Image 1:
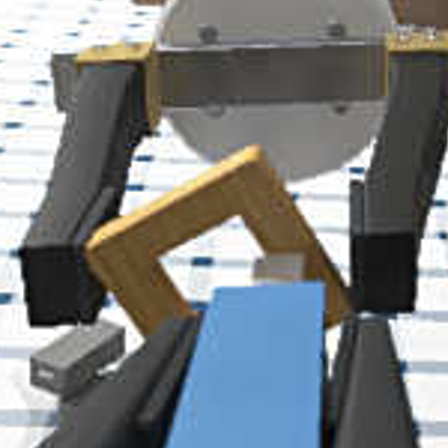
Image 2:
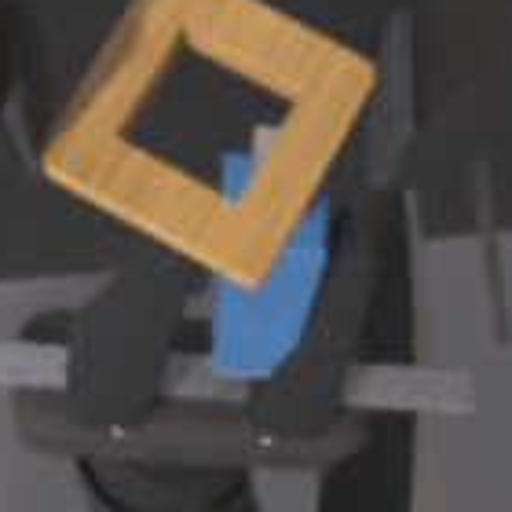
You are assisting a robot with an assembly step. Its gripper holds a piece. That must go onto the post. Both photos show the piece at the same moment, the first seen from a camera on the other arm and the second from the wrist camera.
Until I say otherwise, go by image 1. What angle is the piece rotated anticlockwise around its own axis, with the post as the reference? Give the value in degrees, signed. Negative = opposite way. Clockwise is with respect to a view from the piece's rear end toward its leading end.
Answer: -28
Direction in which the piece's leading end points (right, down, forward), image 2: [0.10, 0.24, 0.96]
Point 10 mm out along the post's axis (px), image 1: (284, 252)
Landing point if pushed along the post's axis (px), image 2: (209, 136)
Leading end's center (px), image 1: (220, 285)
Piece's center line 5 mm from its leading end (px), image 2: (209, 116)
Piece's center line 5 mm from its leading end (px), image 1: (223, 271)
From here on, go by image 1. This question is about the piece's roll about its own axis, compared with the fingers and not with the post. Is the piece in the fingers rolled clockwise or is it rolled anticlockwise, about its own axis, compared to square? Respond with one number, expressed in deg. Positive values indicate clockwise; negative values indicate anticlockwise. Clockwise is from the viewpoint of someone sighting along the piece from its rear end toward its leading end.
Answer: +28
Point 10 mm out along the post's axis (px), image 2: (288, 125)
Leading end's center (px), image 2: (209, 128)
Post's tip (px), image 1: (280, 276)
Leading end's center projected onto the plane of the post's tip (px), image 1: (218, 292)
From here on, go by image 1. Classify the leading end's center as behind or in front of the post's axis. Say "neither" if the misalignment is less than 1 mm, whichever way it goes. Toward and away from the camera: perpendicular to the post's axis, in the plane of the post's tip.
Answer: Behind
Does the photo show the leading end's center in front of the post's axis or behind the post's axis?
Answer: Behind
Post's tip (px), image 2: (283, 154)
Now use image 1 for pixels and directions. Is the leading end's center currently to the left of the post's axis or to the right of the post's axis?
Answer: Left
